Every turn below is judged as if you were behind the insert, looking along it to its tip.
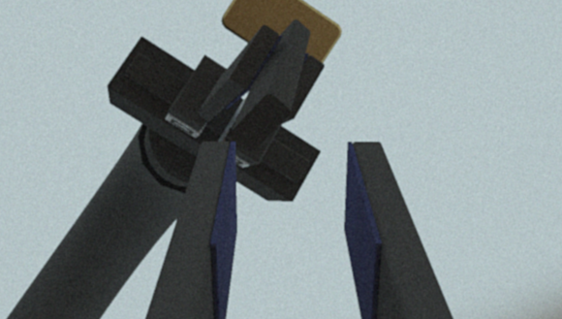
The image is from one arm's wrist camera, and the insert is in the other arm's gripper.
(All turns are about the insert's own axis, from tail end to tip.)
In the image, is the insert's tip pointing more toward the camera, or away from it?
Toward
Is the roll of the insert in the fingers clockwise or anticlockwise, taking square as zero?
Anticlockwise
